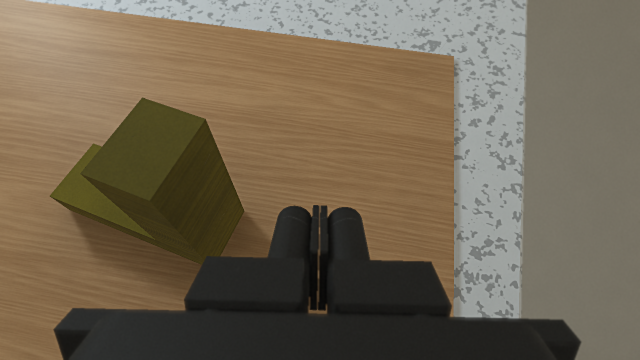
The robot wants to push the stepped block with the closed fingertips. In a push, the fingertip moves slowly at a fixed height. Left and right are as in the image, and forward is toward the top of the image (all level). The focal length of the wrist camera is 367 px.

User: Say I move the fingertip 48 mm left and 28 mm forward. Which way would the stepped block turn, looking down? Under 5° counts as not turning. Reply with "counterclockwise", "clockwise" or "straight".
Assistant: counterclockwise

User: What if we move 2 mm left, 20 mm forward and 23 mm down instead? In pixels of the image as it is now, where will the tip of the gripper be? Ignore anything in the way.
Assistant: [314, 203]

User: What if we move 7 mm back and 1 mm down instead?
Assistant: [319, 252]

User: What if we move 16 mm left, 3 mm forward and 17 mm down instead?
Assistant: [273, 241]

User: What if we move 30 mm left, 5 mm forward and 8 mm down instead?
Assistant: [228, 226]

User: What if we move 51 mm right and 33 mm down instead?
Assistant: [449, 261]

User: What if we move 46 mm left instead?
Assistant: [170, 230]

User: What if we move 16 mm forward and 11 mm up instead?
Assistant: [319, 169]
